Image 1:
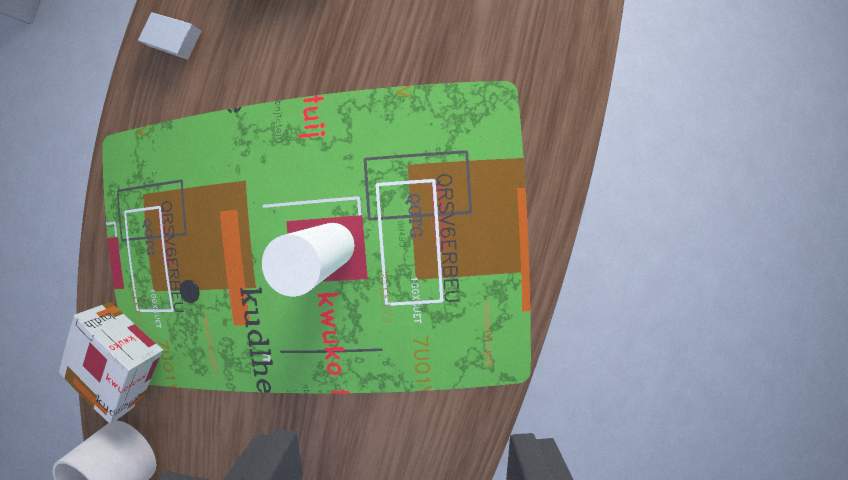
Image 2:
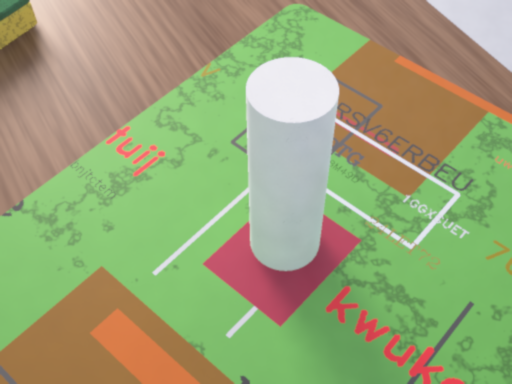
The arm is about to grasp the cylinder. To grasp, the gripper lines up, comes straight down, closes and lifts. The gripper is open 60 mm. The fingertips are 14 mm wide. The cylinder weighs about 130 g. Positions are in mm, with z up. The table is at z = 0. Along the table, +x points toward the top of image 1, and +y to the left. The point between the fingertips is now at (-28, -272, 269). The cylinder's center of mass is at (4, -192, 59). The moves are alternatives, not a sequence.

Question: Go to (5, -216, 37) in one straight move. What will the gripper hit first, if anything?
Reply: The cylinder

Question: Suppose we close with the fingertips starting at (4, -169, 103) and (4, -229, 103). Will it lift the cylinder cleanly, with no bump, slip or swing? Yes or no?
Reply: Yes

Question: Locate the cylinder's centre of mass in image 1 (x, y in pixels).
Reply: (315, 253)

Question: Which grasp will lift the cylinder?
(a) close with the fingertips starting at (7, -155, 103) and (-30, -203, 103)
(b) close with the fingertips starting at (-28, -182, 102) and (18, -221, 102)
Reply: (b)

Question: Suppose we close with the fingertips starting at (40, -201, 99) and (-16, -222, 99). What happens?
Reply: It slips out as the fingers close.

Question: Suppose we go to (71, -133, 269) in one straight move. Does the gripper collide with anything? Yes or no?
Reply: No

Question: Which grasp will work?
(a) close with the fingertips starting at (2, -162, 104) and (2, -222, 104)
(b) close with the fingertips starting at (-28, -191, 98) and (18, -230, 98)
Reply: (a)

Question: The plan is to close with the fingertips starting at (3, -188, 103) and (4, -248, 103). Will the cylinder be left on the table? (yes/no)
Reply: yes

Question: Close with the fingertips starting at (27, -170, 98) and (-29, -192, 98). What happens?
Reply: It's held firmly, and lifts cleanly.

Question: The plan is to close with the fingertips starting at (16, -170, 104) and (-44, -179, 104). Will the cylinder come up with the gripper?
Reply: No.

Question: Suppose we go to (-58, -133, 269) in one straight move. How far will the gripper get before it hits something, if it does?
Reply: All the way

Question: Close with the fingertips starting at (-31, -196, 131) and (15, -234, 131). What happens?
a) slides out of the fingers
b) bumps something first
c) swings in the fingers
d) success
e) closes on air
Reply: e

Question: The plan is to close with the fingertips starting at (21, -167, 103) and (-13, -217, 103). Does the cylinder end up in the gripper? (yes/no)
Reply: yes
